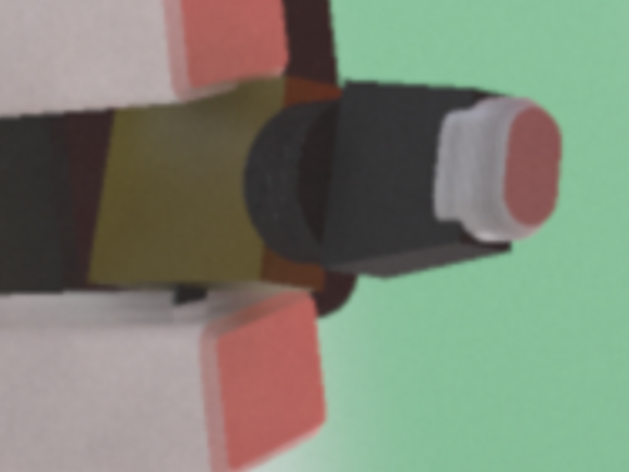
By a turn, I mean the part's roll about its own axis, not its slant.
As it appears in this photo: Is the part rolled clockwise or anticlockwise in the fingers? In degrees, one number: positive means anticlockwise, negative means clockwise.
-19
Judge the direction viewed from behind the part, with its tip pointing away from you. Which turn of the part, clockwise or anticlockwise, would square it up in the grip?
clockwise
